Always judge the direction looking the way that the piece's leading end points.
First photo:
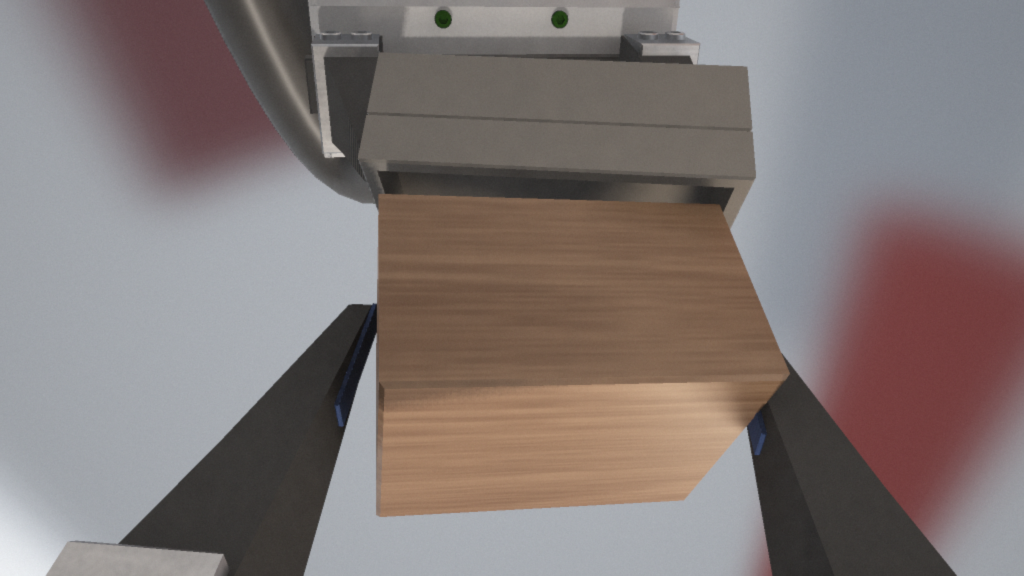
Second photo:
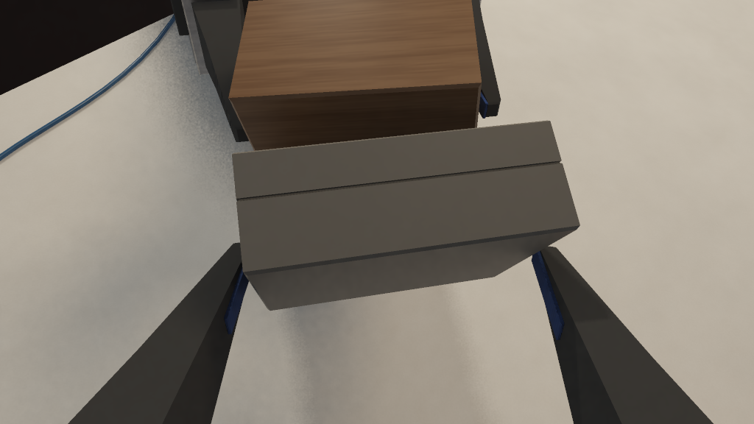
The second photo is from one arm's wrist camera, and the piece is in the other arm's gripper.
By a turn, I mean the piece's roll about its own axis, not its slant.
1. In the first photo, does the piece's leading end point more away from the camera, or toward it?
Away

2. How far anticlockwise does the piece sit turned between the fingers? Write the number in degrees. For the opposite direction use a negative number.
-10
